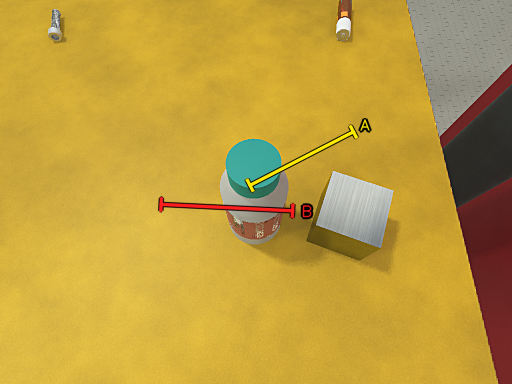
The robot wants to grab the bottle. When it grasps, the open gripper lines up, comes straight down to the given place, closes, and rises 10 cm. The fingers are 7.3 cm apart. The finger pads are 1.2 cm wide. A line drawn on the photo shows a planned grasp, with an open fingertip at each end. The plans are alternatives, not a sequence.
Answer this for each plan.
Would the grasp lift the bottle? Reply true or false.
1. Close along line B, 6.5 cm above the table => false
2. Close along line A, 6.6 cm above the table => false
